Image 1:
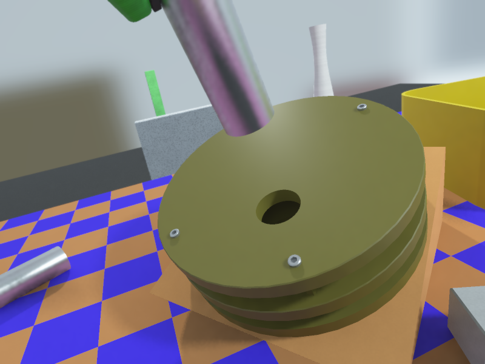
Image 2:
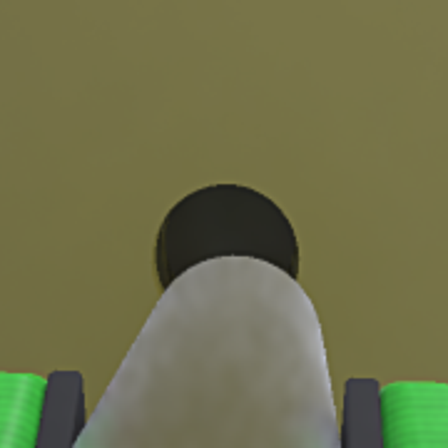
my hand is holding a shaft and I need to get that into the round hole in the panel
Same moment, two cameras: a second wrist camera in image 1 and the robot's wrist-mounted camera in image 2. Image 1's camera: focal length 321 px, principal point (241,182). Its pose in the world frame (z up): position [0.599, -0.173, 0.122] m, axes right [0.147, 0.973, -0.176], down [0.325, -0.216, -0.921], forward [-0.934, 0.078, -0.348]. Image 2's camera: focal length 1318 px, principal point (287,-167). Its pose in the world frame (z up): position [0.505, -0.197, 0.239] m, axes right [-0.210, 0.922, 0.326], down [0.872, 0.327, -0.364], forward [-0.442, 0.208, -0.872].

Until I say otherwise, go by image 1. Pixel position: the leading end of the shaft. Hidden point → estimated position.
(249,120)
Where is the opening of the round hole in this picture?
(277,206)
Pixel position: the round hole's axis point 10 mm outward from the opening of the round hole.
(270,189)
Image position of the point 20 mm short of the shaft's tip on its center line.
(224,64)
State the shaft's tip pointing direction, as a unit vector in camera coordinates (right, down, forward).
[0.38, 0.71, 0.59]
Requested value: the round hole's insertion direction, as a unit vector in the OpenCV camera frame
[0.37, 0.72, 0.59]
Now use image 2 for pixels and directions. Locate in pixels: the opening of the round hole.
(225,260)
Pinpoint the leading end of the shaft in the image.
(233,348)
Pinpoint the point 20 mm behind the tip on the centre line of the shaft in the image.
(226,392)
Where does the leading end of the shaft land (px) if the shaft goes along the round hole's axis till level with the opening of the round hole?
(241,284)
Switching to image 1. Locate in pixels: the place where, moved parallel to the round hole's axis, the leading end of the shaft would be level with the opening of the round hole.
(286,206)
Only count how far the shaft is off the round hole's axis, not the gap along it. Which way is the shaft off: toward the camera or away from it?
Toward the camera, 2.3 mm.
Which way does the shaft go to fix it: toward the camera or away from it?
Away from the camera, 2.3 mm.
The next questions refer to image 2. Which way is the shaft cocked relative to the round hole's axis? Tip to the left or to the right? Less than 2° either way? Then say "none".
none
